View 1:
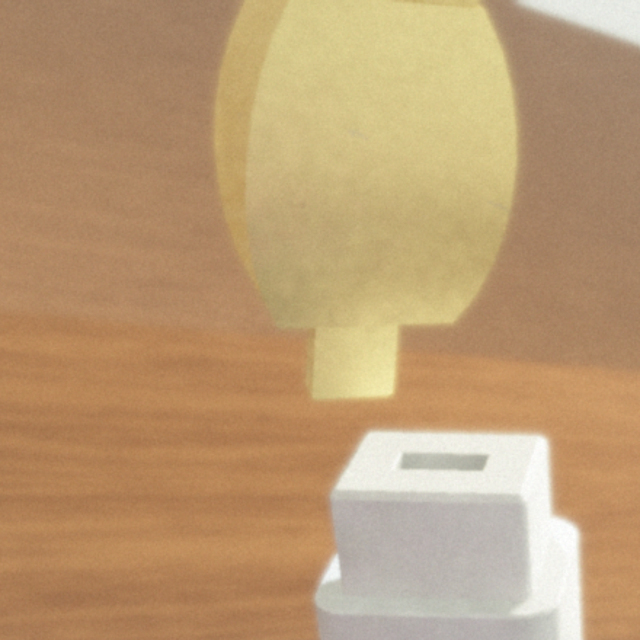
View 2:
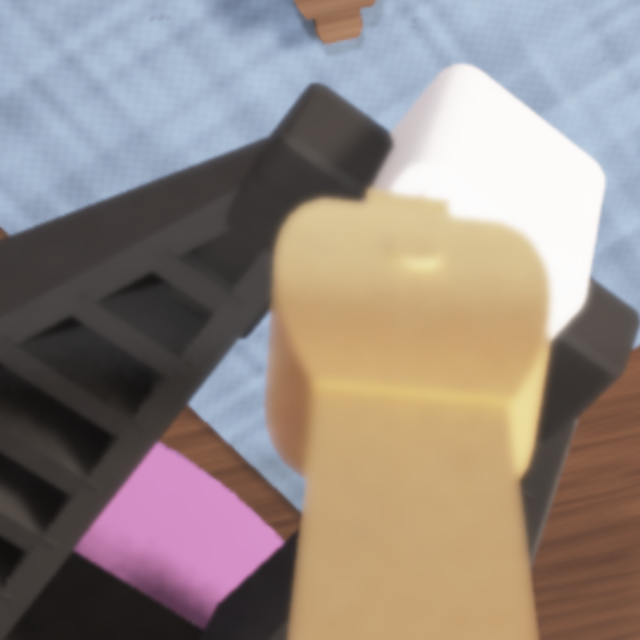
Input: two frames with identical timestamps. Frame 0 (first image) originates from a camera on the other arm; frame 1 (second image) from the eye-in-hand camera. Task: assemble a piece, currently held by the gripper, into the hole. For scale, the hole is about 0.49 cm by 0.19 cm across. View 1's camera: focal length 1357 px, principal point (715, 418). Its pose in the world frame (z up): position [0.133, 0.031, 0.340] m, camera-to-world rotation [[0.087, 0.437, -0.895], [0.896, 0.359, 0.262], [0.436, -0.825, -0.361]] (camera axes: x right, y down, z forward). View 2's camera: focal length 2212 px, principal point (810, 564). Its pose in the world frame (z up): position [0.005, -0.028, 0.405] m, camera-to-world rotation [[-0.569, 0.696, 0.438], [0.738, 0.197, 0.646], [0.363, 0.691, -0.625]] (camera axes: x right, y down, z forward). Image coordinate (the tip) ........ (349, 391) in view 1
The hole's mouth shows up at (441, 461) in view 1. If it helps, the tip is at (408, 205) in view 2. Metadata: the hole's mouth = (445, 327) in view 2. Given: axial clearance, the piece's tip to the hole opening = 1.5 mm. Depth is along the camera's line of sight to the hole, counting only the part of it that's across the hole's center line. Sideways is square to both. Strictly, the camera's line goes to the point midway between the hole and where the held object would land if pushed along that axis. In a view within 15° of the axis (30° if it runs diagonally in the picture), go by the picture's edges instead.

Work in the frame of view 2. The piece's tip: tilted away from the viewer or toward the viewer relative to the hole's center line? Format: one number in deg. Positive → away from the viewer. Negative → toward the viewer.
-3
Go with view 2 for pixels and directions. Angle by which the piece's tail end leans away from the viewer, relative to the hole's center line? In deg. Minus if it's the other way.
3
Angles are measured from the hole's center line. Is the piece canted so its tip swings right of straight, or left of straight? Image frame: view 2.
Left
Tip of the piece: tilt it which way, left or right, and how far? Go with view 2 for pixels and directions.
9° to the right
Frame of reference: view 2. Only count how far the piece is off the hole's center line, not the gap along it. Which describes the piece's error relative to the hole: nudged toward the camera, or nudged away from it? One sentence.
It's nudged toward the camera.
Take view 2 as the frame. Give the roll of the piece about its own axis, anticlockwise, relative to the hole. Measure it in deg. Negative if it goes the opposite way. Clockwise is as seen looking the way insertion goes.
30
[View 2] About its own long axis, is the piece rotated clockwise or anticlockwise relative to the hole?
Anticlockwise
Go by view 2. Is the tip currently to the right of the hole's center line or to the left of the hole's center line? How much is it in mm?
Left, 4 mm
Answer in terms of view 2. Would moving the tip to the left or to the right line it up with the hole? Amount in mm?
Right, 4 mm
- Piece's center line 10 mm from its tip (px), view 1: (360, 230)
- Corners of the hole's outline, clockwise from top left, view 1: (401, 452), (489, 454), (482, 470), (392, 468)
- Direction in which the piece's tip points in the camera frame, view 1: [-0.18, 0.89, 0.43]
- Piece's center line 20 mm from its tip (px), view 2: (408, 403)
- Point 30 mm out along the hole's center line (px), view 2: (366, 605)
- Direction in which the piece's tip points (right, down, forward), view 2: [-0.14, -0.62, 0.77]
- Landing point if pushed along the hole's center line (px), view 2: (412, 195)
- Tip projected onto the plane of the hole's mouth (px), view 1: (351, 414)
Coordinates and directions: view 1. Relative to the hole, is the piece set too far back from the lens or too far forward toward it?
Too far back from the lens, 7 mm.
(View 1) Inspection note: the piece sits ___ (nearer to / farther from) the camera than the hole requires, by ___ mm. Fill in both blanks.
Farther from, 7 mm
